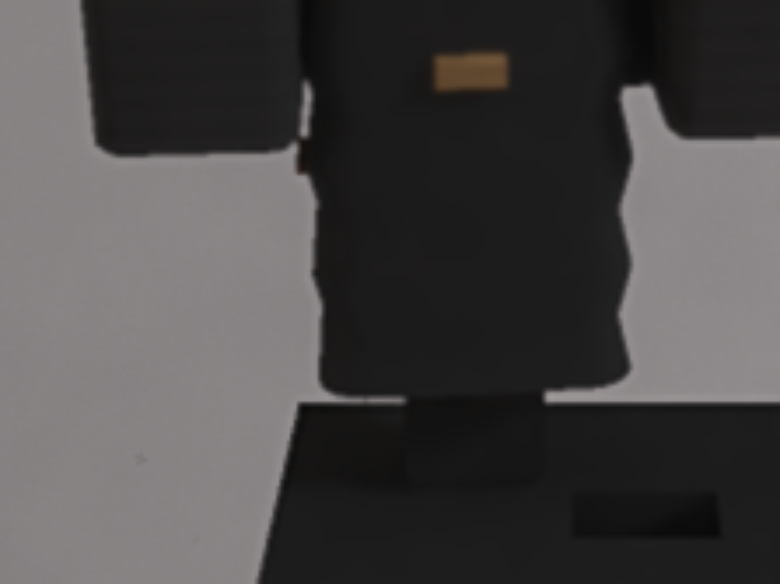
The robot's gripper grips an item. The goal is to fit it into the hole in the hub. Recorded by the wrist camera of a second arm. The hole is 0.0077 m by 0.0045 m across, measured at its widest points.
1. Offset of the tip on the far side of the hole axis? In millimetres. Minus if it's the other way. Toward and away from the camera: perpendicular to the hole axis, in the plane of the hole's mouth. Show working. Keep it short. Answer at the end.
Tip at [475, 470], hole at [645, 514]
Gap along the axis ≈ 0.2 mm
Pushed straight in, it lands at [475, 473]
Its miss has a component of 40.8 px to the far side
Scale that way ≈ 9.95 px/mm
Offset = 40.8 / 9.95 = 4.1 mm
Answer: 4.1
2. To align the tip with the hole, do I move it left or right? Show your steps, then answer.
Tip at [475, 470], hole at [645, 514]
Gap along the axis ≈ 0.2 mm
Pushed straight in, it lands at [475, 473]
Its miss has a component of 170.3 px left
Scale that way ≈ 18.64 px/mm
Offset = 170.3 / 18.64 = 9.1 mm
Answer: right
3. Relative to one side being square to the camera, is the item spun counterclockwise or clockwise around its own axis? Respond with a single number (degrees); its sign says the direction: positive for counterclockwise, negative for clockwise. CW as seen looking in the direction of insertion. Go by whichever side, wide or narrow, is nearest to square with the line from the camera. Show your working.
Across its tip, its midline runs from [417, 473] to [532, 467]
Square to the camera, that would run from [417, 472] to [533, 468]
So it's rolled about 2° counterclockwise
Answer: 2
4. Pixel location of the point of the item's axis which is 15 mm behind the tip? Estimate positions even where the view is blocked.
[469, 220]
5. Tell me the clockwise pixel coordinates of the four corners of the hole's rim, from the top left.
[571, 491], [715, 491], [722, 537], [572, 537]
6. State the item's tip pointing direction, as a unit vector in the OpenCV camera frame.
[0.00, 0.90, 0.43]
